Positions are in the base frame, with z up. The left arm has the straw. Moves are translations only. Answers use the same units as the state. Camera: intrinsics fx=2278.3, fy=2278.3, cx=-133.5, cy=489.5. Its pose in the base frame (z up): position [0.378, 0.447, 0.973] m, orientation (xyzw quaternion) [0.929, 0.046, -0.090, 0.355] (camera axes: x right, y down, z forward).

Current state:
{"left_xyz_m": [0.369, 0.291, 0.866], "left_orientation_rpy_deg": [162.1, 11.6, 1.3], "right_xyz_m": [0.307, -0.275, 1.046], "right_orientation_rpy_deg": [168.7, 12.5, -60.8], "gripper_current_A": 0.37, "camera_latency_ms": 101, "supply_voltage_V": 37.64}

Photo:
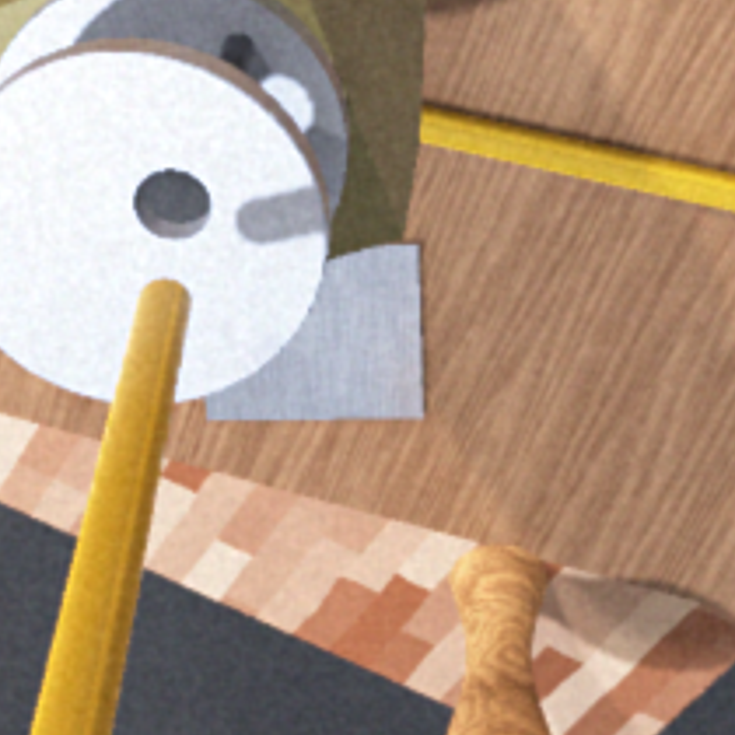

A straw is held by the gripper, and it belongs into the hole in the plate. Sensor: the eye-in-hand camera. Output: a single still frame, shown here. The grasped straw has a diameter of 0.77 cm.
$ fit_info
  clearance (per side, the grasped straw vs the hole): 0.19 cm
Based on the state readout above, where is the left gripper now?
[0.369, 0.291, 0.866]
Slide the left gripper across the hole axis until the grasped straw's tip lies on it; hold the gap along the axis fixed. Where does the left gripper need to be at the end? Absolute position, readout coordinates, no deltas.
[0.366, 0.294, 0.865]
